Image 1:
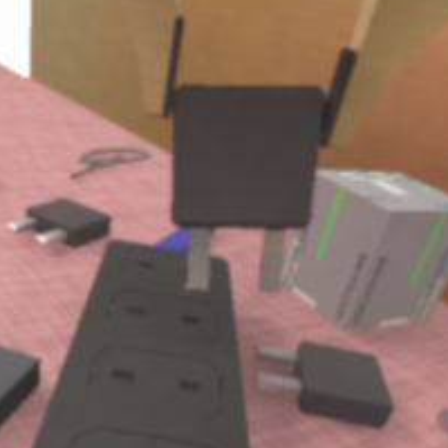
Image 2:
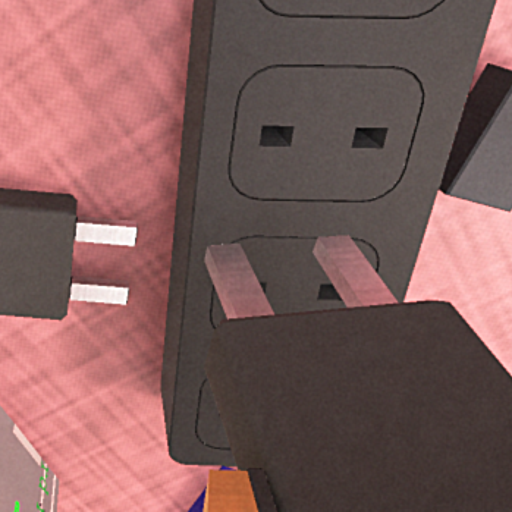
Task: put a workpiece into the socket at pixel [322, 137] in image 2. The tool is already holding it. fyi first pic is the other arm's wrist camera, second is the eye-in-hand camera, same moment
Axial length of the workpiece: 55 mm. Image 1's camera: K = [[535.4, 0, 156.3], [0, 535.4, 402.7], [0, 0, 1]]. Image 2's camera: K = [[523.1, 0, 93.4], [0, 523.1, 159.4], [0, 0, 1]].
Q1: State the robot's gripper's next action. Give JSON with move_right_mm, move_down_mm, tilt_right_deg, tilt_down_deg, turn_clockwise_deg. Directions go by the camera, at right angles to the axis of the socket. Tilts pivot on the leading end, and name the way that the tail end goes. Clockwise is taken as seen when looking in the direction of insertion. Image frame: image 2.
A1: {"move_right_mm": 18.7, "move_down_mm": -11.1, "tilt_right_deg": -8, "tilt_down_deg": -13, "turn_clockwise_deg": 0}
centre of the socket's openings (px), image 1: [157, 380]
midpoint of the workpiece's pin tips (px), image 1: [233, 290]
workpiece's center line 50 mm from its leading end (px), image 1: [246, 106]
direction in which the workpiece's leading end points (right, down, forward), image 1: [-0.01, 0.91, 0.42]
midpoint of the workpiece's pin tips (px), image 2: [275, 245]
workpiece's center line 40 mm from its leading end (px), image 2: [398, 463]
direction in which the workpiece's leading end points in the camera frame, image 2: [-0.13, -0.59, 0.80]
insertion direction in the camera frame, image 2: [0.02, -0.40, 0.92]
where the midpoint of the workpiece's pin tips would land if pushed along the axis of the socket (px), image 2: [238, 178]
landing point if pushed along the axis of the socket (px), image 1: [212, 370]
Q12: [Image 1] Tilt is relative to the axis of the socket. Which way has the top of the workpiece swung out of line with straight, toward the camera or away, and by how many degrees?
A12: Away from the camera, 12°
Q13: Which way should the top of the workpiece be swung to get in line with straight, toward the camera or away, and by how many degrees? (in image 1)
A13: Toward the camera, 12°
